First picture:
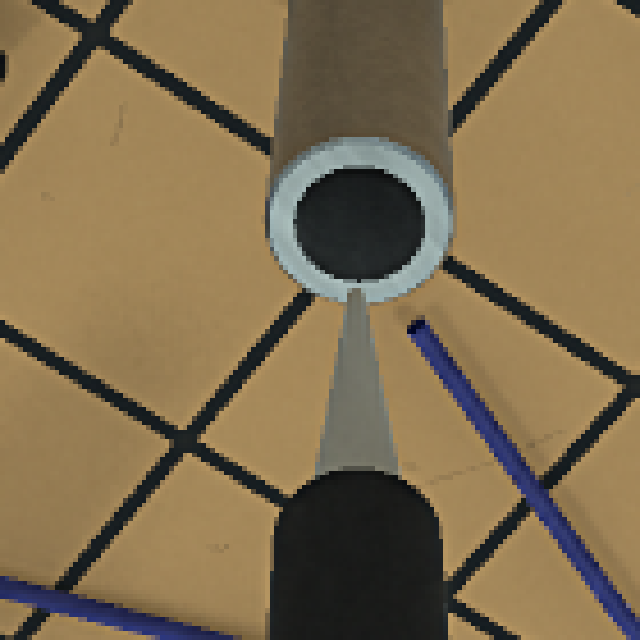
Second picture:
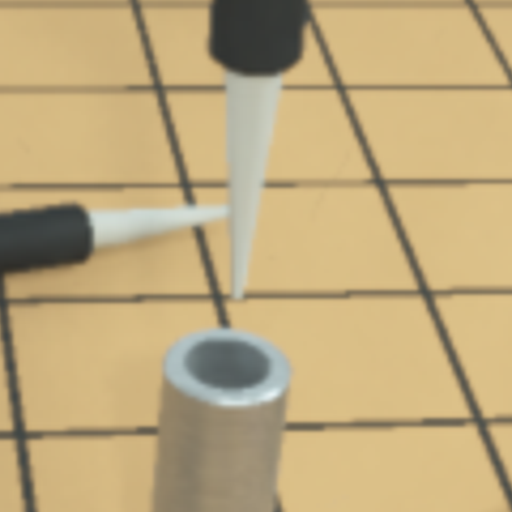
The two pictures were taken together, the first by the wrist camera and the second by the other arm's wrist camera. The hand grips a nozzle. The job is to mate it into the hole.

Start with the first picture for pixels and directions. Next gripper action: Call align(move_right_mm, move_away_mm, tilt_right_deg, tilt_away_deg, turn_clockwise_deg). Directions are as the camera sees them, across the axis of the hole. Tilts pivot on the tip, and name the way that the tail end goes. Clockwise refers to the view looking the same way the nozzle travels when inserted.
align(0.1, -0.3, -1, 3, 0)
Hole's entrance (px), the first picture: (359, 224)
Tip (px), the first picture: (356, 295)
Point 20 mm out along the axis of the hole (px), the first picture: (355, 380)
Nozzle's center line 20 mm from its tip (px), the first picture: (357, 456)
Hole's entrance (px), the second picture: (227, 363)
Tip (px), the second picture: (236, 296)
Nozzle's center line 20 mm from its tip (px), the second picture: (249, 129)
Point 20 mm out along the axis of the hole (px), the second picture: (244, 208)
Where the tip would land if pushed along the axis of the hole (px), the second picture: (229, 365)
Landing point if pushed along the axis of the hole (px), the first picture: (358, 228)
